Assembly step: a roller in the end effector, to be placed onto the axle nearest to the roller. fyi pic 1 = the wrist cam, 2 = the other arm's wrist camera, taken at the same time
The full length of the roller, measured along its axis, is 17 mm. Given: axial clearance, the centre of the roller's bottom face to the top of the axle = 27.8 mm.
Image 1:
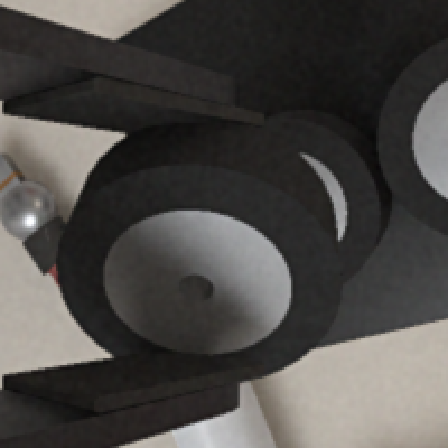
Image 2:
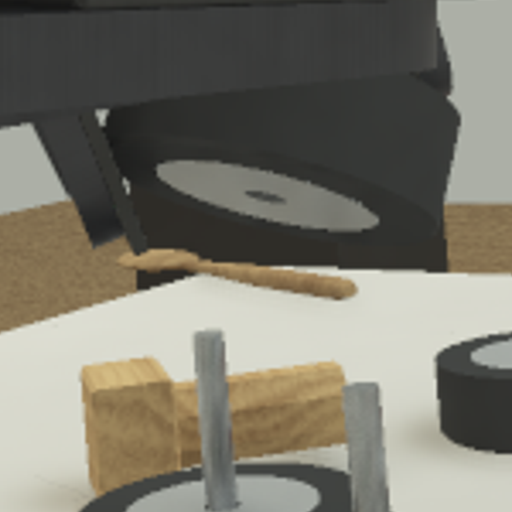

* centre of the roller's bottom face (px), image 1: (205,231)
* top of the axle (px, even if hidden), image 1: (246,242)
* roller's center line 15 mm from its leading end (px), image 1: (197,281)
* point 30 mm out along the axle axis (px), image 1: (190,286)
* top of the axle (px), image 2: (360,386)
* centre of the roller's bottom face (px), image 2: (265,197)
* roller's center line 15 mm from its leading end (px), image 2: (289,99)
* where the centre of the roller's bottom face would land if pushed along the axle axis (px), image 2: (282,390)
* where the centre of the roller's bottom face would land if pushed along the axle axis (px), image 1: (255,197)

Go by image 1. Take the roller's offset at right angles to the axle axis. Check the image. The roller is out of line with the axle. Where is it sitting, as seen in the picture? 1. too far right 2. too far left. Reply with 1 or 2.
1

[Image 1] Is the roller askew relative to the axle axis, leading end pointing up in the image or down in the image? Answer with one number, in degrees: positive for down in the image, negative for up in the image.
-17.8

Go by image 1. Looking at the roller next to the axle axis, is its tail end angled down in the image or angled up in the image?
down

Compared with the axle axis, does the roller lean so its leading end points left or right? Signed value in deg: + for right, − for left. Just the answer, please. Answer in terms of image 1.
-18.5

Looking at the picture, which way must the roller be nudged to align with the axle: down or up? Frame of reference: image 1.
Down

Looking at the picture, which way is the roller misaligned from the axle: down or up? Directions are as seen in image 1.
Up
